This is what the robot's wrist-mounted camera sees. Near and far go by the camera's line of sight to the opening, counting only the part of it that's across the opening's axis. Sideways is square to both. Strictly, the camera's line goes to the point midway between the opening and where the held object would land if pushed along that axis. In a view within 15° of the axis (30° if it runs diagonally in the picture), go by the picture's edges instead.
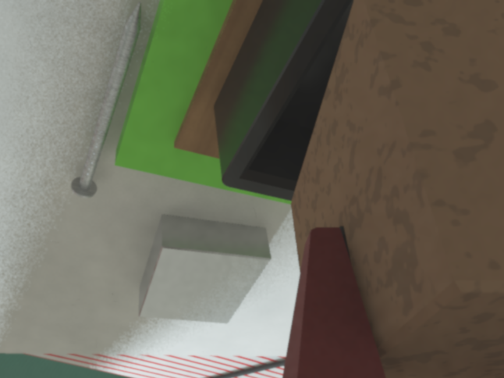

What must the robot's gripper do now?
Tilt the held workpiece's back end 6° right and 4° towards the camera, pivoting on its leading end. Twist it 20° clockwise, as seen from its back end. Shift the held workpiece 3 mm left and 5 mm away from the camera. Then push it straight in.
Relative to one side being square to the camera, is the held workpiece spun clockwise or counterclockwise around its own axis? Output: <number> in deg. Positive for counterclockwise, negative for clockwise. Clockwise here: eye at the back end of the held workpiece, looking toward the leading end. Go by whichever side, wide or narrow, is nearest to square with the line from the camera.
-31
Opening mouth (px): (365, 104)
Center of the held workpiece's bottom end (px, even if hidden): (392, 119)
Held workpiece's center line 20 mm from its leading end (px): (417, 202)
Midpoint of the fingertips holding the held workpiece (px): (433, 232)
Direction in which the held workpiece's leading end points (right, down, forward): [0.00, -0.86, 0.52]
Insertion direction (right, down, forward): [-0.04, -0.79, 0.61]
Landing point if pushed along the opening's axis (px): (373, 81)
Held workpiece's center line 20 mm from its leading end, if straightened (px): (428, 193)
